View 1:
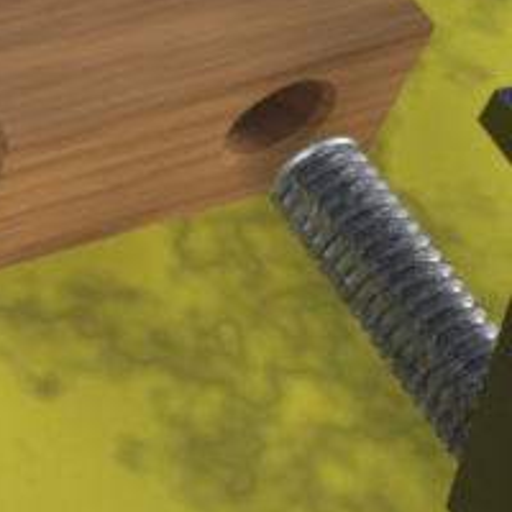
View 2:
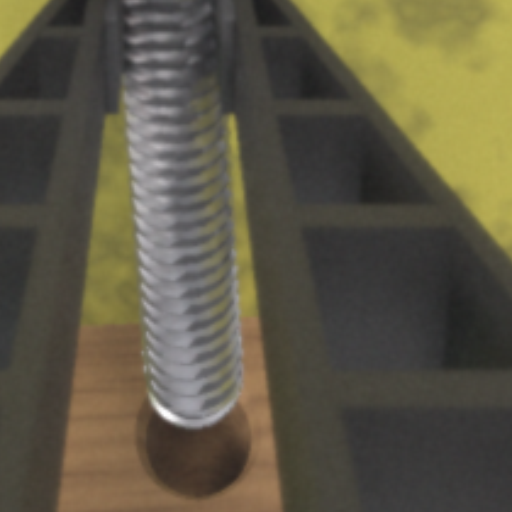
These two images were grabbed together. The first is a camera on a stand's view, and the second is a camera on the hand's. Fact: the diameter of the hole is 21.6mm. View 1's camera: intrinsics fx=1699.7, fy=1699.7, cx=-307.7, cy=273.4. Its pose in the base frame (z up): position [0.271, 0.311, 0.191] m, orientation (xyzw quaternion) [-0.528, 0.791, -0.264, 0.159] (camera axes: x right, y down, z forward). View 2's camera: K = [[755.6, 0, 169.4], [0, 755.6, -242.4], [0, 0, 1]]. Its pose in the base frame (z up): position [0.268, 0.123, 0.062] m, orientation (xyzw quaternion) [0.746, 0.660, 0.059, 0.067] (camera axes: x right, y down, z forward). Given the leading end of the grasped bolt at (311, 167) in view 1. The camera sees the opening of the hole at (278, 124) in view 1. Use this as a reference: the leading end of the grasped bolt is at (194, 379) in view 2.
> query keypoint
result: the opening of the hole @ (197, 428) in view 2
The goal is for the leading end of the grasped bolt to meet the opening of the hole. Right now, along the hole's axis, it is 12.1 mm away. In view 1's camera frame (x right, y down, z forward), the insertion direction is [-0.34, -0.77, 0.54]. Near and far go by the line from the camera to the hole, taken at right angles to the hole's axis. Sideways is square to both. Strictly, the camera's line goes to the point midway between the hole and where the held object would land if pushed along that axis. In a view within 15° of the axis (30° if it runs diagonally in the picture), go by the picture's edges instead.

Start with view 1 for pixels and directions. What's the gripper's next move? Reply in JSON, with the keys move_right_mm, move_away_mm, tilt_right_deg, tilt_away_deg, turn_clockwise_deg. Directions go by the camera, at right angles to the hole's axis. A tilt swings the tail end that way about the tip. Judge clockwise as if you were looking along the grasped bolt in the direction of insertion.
{"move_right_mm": -0.2, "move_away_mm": 0.2, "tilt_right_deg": 0, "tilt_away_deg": 0, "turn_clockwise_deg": 0}
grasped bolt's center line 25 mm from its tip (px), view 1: (381, 265)
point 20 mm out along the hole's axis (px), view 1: (332, 198)
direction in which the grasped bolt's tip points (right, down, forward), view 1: [-0.34, -0.77, 0.54]
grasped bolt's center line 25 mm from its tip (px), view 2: (187, 271)
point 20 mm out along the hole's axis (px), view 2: (192, 344)
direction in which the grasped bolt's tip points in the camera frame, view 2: [0.06, 0.98, 0.18]
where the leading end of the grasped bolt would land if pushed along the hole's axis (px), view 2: (197, 429)
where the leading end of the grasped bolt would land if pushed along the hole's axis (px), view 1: (278, 123)
